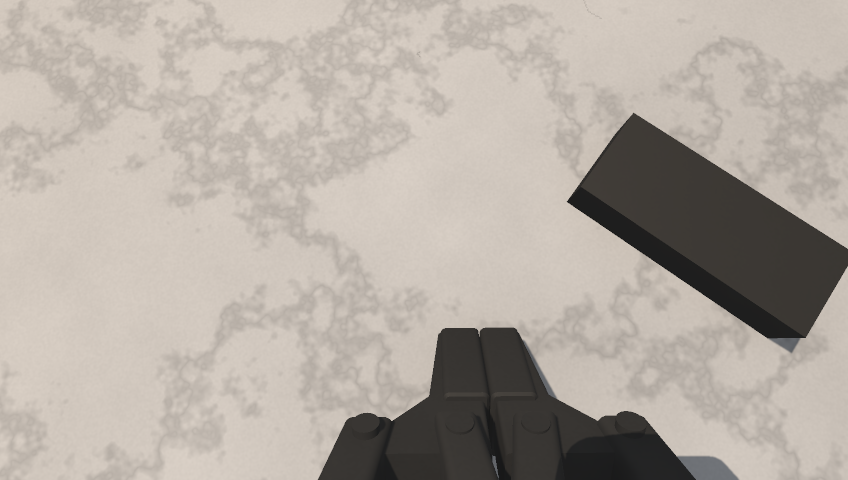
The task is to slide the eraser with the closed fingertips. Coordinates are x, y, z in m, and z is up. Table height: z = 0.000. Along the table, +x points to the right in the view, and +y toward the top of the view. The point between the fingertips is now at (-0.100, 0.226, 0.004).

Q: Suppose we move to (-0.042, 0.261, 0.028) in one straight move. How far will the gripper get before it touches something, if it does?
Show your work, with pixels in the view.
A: Path of the gripper's tip: (478, 355) to (788, 169)
Height above the table: 0.004 m to 0.028 m
Nothing is in the way.
Answer: All the way

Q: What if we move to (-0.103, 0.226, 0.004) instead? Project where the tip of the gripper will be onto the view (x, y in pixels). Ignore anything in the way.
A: (465, 355)

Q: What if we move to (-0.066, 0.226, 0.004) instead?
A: (631, 355)
